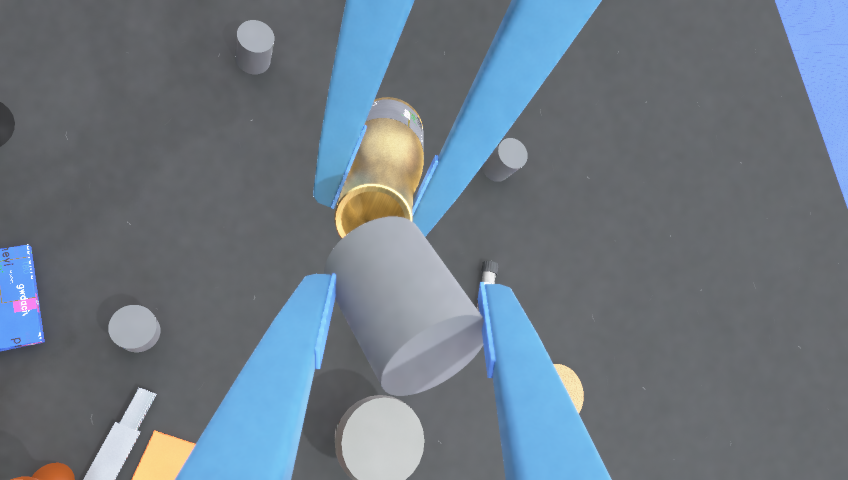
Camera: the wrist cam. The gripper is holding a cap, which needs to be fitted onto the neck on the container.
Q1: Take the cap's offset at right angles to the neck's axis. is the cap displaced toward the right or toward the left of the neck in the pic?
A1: toward the right
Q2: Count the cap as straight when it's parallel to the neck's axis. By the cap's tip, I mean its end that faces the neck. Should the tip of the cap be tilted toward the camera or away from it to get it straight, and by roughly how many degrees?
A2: Away from the camera, 16°
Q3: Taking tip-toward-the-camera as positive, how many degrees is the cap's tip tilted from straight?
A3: 16 degrees
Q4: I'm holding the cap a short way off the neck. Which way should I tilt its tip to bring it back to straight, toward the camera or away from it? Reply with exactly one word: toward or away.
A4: away
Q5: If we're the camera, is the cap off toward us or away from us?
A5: away from us
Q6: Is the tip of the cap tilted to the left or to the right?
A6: The tip is tilted to the left.
